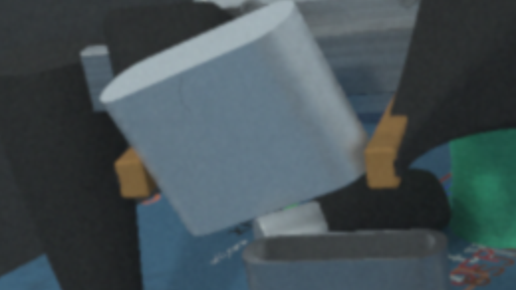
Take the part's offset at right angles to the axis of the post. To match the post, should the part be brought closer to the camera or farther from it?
Closer
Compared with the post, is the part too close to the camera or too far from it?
Too far
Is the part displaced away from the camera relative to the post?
Yes
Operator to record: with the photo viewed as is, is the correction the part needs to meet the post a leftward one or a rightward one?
Rightward
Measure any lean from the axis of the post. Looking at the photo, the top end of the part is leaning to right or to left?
left
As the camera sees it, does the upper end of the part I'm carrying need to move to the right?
Yes
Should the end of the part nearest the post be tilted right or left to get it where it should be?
left
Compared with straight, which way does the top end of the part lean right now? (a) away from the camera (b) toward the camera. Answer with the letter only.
b
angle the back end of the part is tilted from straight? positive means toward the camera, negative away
+3.7°
